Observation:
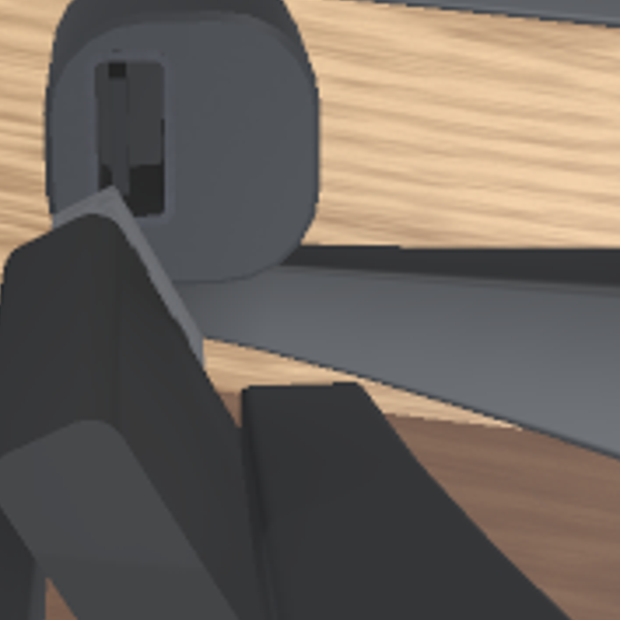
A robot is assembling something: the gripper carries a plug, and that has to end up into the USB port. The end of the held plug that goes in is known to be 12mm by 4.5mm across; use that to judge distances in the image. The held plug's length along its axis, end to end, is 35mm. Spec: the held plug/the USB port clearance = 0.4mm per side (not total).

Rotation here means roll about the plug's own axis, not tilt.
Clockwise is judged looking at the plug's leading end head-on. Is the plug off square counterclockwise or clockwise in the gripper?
Clockwise
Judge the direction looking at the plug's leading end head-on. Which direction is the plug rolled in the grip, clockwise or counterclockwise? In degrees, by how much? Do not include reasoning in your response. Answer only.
27 deg clockwise
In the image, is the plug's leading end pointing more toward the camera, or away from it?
Away
